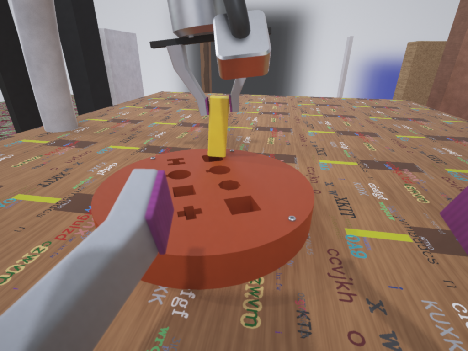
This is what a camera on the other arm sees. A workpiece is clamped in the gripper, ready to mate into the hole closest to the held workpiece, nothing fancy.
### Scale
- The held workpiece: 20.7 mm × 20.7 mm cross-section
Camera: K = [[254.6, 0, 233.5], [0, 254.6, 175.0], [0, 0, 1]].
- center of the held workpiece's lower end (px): (217, 154)
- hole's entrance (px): (212, 157)
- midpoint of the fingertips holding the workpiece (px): (220, 112)
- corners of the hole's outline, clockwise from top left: (201, 155), (219, 153), (224, 160), (204, 162)
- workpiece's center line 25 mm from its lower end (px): (218, 133)
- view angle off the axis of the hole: 69°
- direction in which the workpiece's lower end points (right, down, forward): [-0.07, 0.91, 0.41]
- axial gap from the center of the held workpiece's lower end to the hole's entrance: 0.002 m
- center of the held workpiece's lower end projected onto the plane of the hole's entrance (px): (217, 155)
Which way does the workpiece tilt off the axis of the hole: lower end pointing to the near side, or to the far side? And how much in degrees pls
1° to the near side
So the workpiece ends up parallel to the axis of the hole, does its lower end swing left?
no
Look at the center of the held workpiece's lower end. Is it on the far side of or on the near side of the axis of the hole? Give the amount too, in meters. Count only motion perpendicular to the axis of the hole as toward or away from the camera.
Can't tell exactly from this view: probably between 0.003 m to the near side and 0.010 m to the far side. I'd look again from closer, or from another side.
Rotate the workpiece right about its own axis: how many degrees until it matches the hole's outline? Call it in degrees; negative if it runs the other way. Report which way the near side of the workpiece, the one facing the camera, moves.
17
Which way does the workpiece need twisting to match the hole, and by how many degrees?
Counterclockwise, 17°
